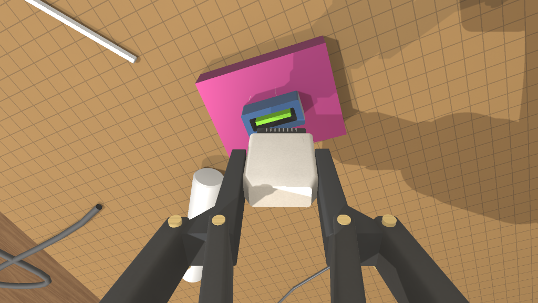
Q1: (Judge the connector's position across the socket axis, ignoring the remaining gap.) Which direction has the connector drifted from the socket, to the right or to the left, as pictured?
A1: It has drifted to the right.
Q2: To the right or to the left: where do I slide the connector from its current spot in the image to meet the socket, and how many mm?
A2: To the left, 4.7 mm
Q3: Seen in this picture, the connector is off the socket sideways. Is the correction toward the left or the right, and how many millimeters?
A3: Toward the left, 4.7 mm
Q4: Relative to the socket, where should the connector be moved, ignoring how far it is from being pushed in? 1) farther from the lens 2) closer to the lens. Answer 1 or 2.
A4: 2
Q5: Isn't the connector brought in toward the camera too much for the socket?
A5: No
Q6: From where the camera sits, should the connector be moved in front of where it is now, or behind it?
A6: in front
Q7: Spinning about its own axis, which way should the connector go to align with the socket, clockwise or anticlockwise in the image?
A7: It should go anticlockwise.
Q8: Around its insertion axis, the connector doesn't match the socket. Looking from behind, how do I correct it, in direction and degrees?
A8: Counter-clockwise by 17°
